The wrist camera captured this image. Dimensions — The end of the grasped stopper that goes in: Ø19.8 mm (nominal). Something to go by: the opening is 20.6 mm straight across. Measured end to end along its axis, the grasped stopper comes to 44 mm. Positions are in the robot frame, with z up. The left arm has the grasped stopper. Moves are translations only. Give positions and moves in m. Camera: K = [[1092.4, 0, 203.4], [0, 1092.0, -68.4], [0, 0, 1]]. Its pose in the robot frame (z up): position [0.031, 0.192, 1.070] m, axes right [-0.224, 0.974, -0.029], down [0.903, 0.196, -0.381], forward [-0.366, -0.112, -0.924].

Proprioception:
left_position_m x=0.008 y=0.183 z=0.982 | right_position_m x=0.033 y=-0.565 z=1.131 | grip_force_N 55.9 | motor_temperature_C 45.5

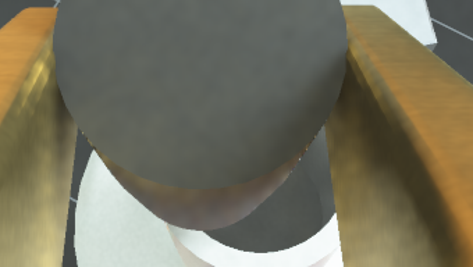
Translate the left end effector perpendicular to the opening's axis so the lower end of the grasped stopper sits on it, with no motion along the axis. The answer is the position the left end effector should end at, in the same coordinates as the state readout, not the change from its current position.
x=0.006 y=0.189 z=0.982
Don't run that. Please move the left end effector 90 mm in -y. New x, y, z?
x=0.008 y=0.093 z=0.982
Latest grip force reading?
55.9 N
